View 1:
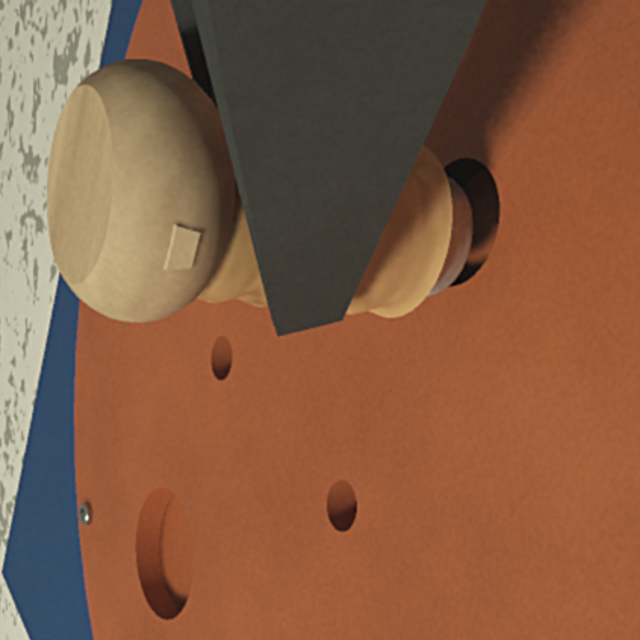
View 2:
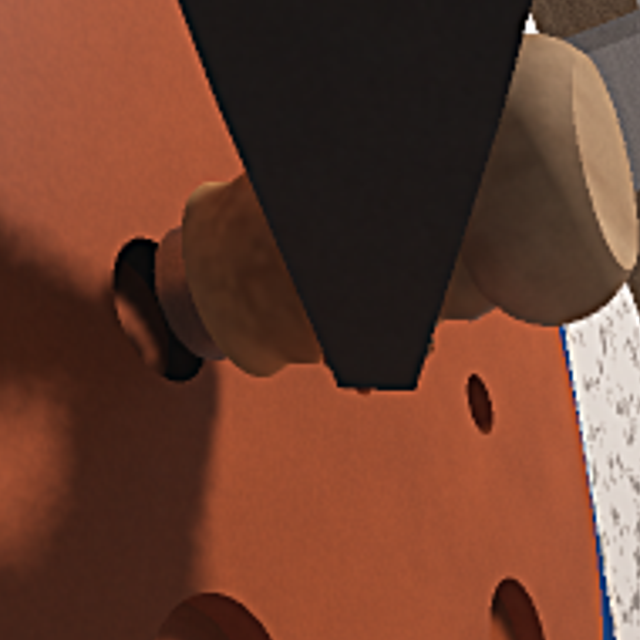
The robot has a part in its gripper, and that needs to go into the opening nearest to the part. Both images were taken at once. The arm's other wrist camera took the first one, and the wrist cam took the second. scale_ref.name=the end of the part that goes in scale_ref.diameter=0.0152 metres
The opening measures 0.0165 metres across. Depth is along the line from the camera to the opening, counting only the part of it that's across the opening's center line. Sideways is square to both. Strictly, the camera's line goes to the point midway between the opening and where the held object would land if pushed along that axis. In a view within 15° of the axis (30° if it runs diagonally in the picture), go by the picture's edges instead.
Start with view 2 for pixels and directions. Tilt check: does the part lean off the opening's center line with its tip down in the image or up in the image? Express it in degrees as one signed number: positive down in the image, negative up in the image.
-1

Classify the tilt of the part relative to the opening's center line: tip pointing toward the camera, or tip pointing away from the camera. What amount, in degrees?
0 deg

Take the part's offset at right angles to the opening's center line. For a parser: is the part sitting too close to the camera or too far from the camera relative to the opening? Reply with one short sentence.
It is too far from the camera.

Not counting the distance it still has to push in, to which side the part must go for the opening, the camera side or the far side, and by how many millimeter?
To the camera side, 2.2 mm.
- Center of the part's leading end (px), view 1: (436, 237)
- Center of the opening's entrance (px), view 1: (456, 223)
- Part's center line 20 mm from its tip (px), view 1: (307, 219)
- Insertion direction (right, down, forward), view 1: [0.84, -0.05, 0.55]
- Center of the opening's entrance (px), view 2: (162, 310)
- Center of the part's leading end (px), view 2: (194, 296)
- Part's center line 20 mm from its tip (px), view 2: (346, 248)
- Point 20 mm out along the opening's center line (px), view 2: (310, 259)
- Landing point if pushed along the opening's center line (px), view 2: (171, 304)
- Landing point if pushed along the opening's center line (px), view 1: (455, 239)
